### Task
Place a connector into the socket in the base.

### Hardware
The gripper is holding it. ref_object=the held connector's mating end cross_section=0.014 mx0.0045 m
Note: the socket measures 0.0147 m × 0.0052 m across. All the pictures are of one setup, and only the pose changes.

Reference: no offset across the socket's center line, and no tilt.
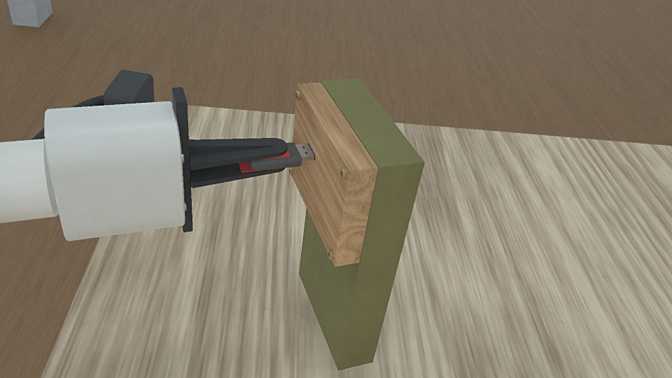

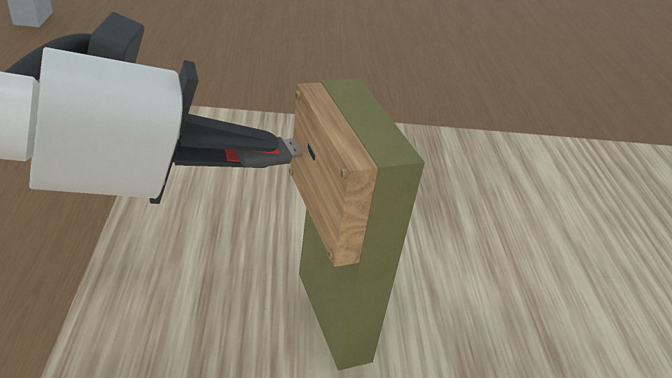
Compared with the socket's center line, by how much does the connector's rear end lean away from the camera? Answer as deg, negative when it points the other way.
-14
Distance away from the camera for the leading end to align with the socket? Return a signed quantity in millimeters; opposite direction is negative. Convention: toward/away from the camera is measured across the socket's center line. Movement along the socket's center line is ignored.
-1.3
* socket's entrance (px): (311, 152)
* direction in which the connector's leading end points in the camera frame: [0.82, -0.13, 0.55]

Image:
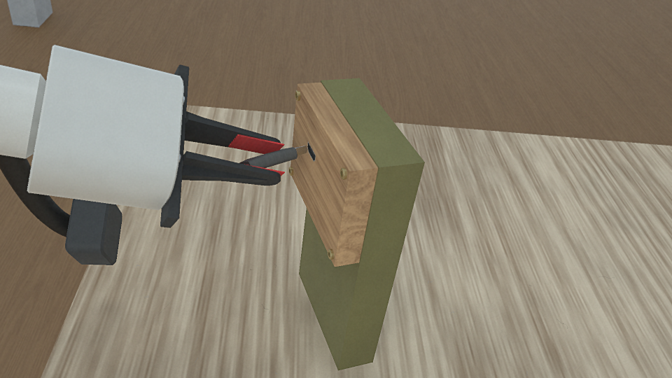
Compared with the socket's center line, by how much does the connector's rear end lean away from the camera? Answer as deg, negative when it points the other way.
-14
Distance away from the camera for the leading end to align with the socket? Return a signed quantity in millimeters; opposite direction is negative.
4.2
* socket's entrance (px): (311, 152)
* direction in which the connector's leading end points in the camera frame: [0.80, -0.28, 0.53]

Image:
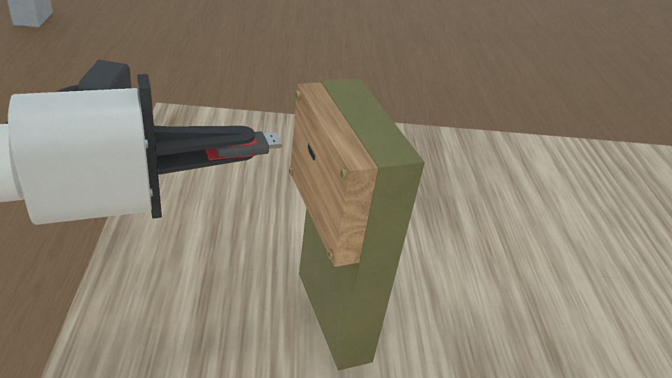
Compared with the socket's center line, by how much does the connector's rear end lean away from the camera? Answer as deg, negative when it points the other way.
-1
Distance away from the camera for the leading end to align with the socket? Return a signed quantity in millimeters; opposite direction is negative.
-11.8
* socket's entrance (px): (311, 152)
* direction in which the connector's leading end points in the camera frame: [0.93, -0.12, 0.35]

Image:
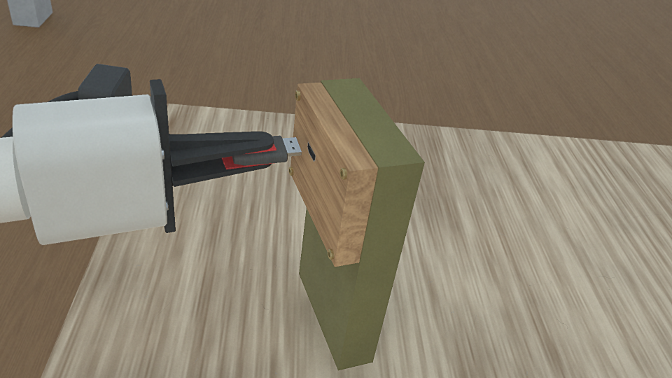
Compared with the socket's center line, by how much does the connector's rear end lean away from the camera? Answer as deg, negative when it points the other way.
3
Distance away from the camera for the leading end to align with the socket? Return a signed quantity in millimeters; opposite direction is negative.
13.5
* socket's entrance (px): (311, 152)
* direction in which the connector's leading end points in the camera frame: [0.95, -0.10, 0.29]

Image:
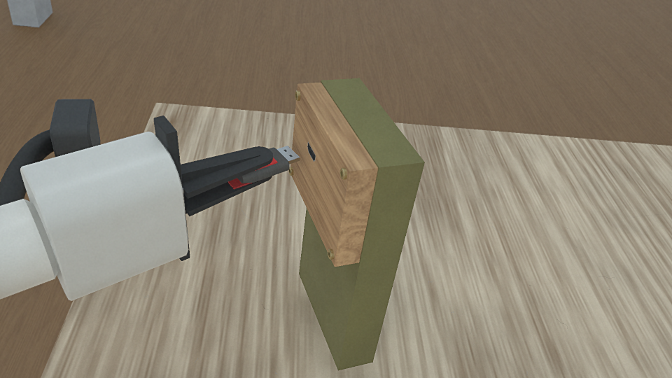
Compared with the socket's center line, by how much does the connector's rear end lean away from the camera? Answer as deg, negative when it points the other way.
-12
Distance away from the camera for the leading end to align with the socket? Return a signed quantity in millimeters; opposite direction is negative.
0.3
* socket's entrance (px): (311, 152)
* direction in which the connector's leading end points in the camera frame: [0.81, -0.32, 0.49]

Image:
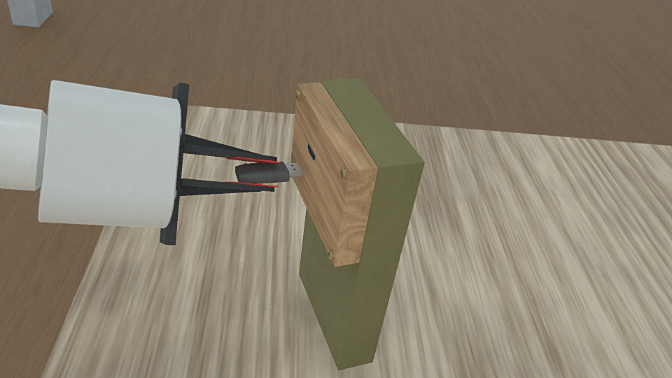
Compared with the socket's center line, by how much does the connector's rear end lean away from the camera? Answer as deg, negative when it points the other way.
2
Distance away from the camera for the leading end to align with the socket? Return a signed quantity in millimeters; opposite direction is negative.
-6.1
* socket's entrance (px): (311, 152)
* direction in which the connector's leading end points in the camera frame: [0.95, -0.07, 0.30]

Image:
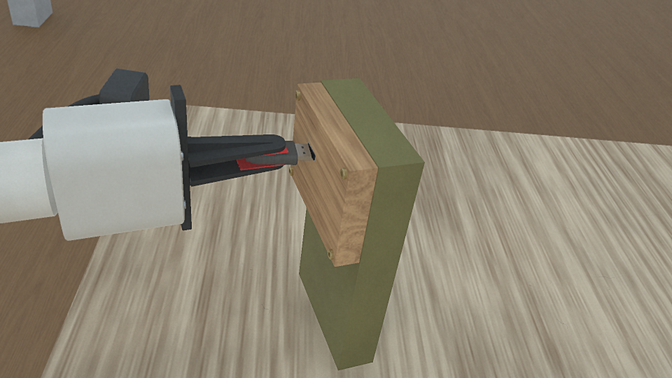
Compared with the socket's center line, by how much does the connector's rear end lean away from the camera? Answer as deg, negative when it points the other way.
5
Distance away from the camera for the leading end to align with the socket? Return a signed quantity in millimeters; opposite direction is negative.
-0.1
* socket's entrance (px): (311, 152)
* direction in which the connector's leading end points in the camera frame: [0.97, 0.01, 0.26]
